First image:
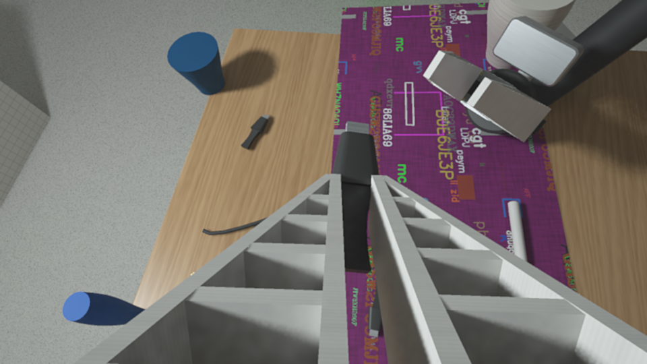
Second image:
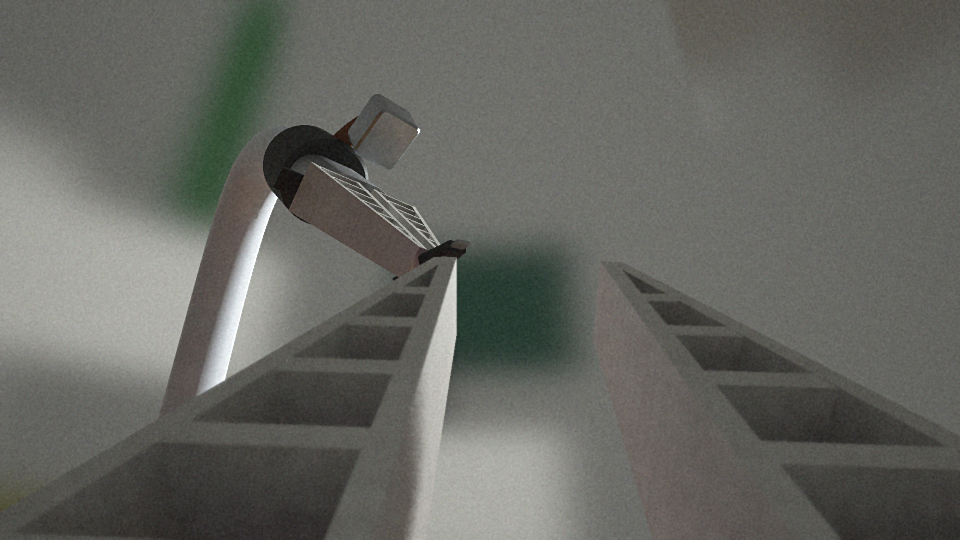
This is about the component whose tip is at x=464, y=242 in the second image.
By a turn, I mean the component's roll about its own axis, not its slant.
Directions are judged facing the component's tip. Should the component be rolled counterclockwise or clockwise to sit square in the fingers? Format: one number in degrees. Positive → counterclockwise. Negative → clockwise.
-9

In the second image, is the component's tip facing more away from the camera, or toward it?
toward

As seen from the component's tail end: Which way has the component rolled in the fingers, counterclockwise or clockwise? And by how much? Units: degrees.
9° clockwise

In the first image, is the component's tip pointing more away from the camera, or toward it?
away

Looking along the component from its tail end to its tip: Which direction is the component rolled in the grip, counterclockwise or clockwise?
clockwise
